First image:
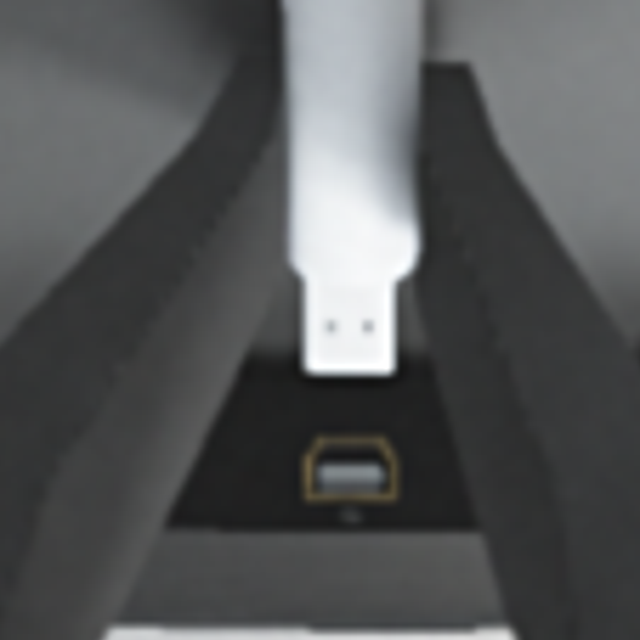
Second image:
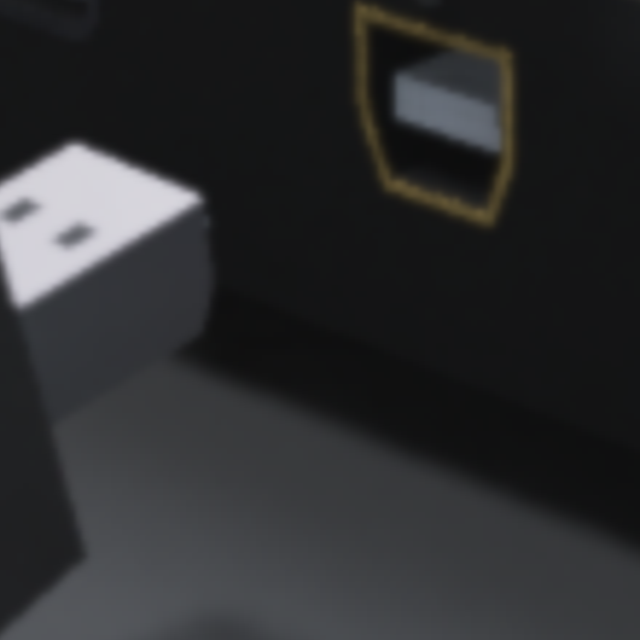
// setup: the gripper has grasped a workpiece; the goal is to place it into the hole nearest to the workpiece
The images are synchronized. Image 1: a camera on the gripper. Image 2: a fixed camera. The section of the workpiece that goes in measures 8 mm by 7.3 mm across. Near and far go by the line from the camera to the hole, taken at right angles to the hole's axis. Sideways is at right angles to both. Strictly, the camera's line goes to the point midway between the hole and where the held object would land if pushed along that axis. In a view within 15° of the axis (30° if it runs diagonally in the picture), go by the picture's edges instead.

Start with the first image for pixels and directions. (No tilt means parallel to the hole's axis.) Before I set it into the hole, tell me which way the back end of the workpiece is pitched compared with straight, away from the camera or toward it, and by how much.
Away from the camera by 7°
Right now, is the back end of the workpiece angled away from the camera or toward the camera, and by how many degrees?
Away from the camera, 7 degrees
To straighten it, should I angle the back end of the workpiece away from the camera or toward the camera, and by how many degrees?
Toward the camera, 7 degrees
